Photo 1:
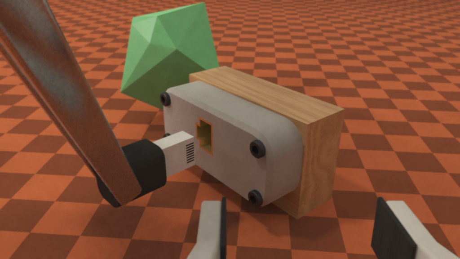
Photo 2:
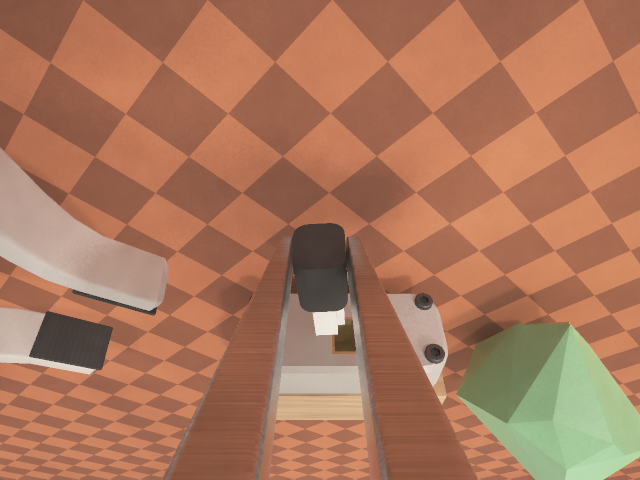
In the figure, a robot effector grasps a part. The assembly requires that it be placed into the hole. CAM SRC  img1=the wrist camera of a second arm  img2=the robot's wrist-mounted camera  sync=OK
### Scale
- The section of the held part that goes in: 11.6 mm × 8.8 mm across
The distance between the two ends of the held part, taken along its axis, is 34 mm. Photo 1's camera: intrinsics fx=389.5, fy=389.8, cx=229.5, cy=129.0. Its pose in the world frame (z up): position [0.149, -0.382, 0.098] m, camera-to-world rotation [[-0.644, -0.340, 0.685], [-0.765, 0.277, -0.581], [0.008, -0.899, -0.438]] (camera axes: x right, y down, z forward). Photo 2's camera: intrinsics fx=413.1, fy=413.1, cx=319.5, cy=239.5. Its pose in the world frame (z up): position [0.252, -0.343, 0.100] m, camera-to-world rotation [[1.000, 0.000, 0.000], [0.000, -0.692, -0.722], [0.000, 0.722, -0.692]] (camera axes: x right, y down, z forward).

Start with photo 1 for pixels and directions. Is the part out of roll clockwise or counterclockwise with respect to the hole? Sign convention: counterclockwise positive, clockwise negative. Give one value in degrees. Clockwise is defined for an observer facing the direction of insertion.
0

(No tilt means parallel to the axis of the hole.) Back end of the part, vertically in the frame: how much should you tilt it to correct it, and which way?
2°, up

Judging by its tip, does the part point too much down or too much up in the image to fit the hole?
up

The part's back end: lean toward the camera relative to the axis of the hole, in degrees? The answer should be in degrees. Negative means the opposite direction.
4

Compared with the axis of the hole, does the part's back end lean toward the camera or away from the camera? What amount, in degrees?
Toward, 4°

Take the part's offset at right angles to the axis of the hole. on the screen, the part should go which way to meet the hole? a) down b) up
b

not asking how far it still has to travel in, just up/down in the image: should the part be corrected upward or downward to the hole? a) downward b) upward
b

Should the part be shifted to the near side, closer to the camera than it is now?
No

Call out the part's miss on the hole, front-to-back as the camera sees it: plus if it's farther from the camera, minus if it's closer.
-6 mm
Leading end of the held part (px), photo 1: (189, 147)
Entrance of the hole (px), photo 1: (205, 136)
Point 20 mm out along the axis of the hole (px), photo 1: (162, 151)
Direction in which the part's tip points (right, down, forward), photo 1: [0.72, -0.30, 0.63]
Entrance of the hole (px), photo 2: (345, 334)
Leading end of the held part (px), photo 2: (326, 318)
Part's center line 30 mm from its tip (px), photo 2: (319, 254)
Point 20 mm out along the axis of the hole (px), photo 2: (348, 299)
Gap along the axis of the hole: 12 mm
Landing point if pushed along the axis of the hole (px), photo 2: (326, 339)
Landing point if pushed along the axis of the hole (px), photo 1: (215, 137)

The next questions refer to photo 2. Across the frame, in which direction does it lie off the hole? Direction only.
left

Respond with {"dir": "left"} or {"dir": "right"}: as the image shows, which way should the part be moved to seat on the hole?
{"dir": "right"}
